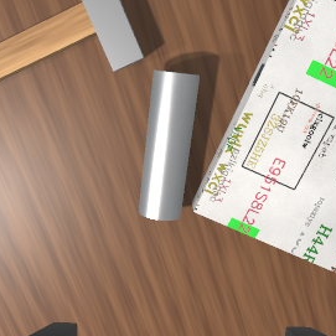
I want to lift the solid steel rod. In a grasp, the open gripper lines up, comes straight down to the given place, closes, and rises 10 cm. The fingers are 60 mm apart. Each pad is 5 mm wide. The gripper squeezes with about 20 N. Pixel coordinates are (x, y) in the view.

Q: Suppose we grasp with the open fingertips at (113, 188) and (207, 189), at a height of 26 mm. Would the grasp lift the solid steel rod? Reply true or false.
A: false
